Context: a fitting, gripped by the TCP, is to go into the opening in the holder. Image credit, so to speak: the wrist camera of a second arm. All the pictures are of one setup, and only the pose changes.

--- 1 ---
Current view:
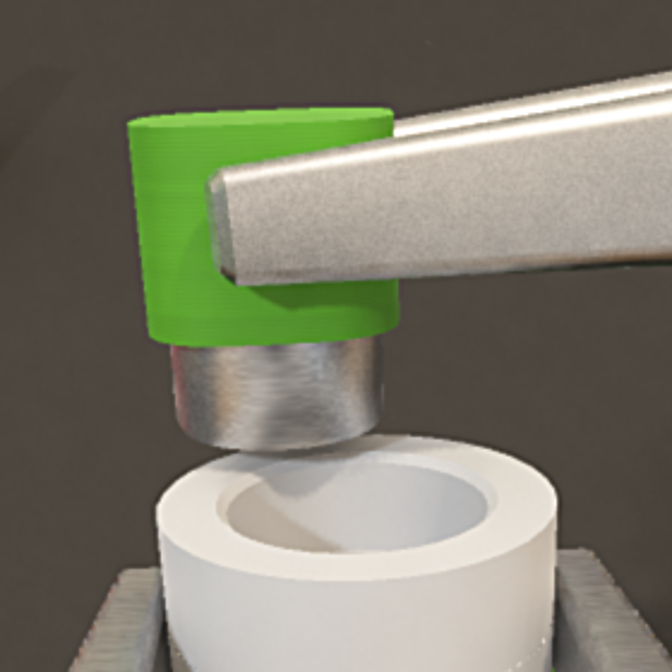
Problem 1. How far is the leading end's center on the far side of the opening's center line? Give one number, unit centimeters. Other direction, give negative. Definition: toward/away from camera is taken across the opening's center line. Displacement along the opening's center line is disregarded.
+1.9

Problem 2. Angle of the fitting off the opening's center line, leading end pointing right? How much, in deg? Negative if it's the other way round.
0

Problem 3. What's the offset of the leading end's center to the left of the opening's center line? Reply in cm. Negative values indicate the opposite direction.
+0.8

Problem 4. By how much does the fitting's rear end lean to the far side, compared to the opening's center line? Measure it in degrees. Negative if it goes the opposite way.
+2

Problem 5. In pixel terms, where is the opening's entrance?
(356,497)

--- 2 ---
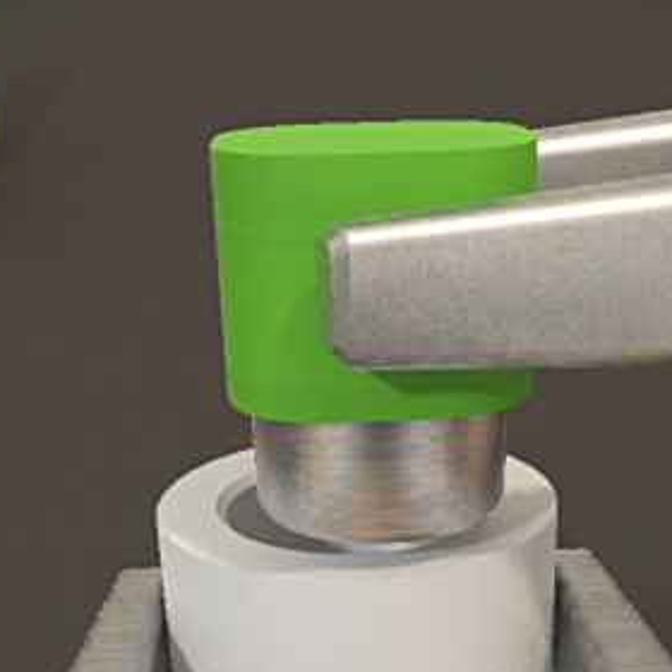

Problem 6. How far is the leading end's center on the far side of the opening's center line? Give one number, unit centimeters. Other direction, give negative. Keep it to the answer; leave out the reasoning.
-0.8

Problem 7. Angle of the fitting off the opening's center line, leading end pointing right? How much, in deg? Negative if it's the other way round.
0

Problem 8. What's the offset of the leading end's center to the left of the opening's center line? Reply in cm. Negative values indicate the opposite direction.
-0.2

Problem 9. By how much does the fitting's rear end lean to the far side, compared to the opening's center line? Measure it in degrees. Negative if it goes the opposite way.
0

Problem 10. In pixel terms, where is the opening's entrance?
(356,497)

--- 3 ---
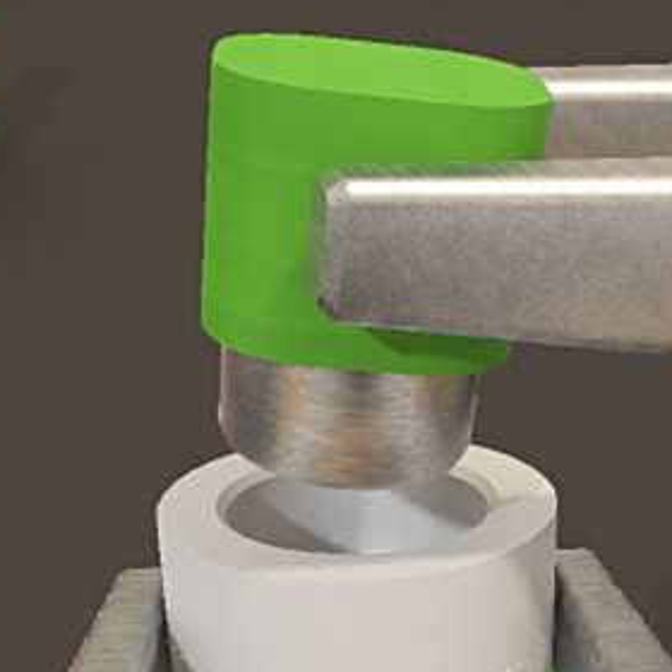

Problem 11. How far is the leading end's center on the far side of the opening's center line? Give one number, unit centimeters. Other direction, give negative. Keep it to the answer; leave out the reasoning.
-0.8

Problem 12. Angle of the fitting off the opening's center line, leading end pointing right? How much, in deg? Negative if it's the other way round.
-7

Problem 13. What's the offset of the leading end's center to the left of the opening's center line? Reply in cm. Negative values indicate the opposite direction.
+0.1

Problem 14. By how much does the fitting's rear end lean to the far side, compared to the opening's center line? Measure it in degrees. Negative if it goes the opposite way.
-7

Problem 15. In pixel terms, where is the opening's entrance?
(356,497)

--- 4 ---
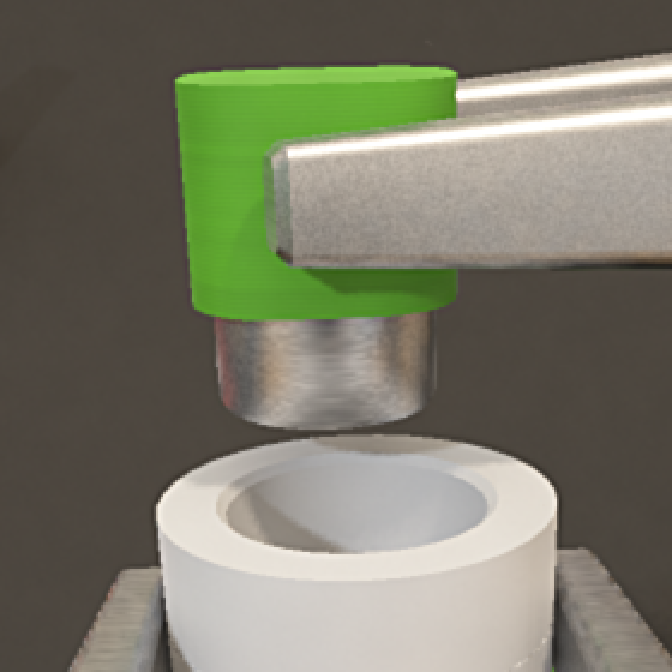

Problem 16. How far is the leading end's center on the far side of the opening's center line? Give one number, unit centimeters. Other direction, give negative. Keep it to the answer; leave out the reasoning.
+1.3

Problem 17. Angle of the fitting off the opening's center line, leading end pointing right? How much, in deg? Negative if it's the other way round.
0

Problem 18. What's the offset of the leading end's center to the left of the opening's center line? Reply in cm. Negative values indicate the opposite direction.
+0.3

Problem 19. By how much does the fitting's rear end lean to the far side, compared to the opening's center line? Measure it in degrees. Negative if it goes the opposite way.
0

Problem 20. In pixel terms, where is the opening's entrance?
(356,497)

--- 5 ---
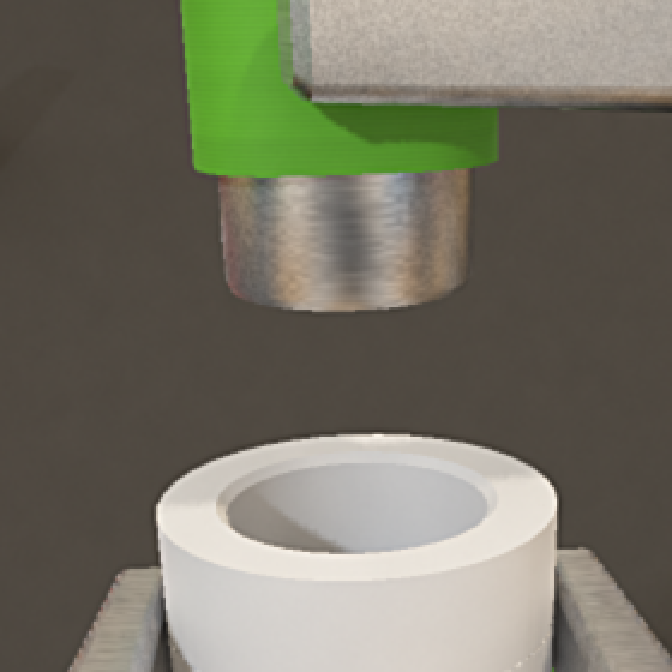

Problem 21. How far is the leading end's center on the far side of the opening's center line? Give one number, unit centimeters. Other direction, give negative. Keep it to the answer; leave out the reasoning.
0.0

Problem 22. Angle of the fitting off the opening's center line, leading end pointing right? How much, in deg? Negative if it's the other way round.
0

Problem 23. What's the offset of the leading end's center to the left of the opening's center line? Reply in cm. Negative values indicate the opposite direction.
0.0

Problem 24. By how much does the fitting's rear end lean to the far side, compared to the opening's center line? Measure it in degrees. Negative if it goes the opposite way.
0

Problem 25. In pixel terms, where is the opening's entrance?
(356,497)

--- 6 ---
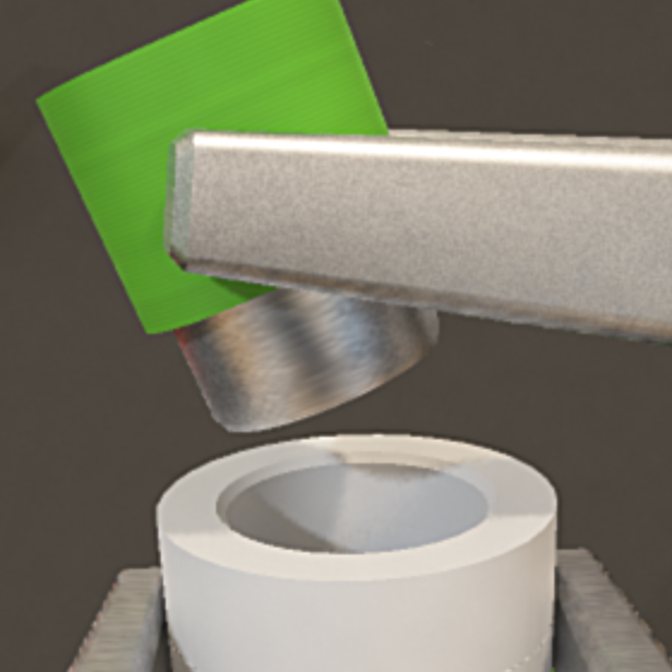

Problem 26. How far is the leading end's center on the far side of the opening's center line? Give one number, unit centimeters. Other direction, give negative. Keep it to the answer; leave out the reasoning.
-0.2

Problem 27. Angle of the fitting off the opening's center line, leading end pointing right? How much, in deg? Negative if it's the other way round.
+21

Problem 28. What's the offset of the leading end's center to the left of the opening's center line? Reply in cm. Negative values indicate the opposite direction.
+0.2

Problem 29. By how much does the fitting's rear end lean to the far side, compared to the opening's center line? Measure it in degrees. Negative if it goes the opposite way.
+3

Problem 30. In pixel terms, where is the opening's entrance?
(356,497)
